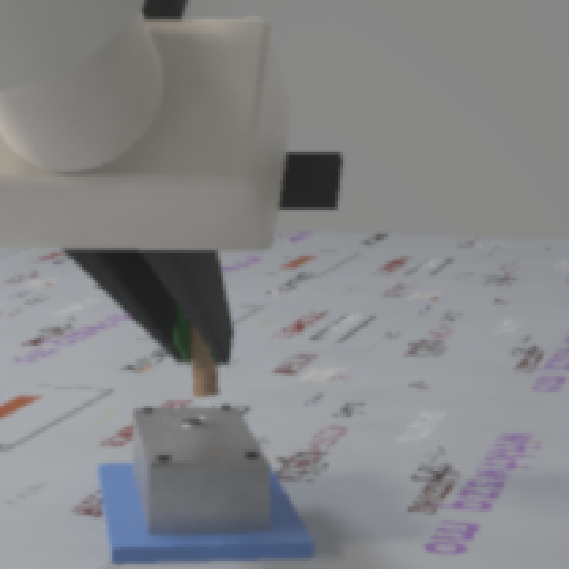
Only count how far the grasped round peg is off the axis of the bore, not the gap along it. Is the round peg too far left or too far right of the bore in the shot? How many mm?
Right, 4.0 mm
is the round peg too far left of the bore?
no
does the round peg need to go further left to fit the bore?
yes
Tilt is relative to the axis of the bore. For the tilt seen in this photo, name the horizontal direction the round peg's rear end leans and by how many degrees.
Left, 4°
